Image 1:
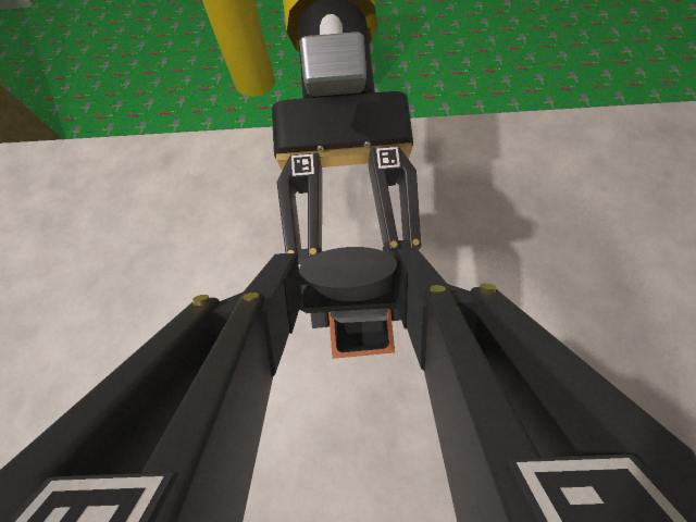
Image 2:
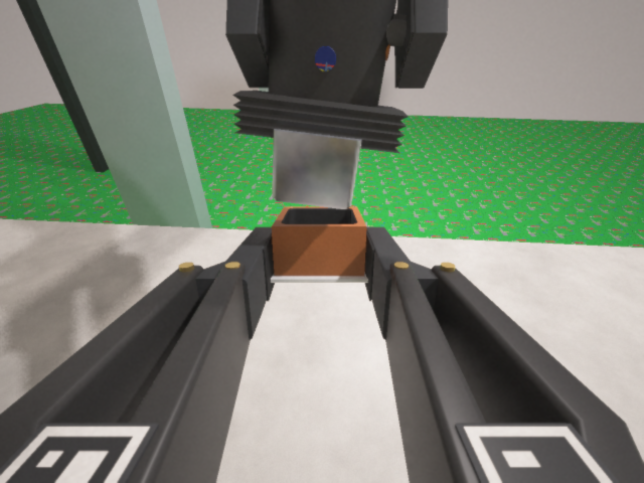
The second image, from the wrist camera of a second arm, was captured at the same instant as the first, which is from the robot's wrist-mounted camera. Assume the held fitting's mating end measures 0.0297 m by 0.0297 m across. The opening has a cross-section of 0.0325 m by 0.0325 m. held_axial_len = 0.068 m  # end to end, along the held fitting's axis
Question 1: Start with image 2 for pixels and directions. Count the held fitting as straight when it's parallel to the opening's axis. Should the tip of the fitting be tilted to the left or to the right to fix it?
The tip should be tilted to the right.

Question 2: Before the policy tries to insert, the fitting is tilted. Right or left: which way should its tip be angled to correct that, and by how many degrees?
Right, 5.9 degrees

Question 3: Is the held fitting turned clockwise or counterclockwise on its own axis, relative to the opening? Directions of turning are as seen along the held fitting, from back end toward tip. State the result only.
clockwise

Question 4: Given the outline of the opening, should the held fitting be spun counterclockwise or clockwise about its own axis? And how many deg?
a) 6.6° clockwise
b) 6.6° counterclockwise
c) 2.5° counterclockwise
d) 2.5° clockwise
c

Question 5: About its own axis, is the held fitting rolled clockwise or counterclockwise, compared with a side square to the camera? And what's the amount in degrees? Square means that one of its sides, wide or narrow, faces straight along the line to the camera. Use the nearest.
3.2° clockwise

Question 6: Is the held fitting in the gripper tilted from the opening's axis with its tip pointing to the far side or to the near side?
far side

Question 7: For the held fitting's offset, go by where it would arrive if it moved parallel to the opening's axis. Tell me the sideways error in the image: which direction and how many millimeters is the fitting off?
Left, 2.4 mm

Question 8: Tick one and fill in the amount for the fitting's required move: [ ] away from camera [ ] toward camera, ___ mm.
Away from camera, 16.4 mm

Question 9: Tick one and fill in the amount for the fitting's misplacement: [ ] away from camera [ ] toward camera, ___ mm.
Toward camera, 16.4 mm
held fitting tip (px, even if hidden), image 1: [362, 297]
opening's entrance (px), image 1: [360, 323]
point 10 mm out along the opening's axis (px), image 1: [361, 324]
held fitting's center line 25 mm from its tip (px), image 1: [357, 288]
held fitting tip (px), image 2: [314, 193]
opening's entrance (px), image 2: [319, 215]
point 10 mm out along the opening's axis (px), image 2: [319, 194]
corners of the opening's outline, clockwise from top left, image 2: [290, 208], [350, 208], [357, 224], [281, 224]
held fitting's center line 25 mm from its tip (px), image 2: [320, 129]
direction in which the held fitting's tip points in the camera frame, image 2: [-0.11, 0.88, 0.47]
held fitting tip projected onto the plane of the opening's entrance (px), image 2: [314, 224]
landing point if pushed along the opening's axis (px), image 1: [361, 297]
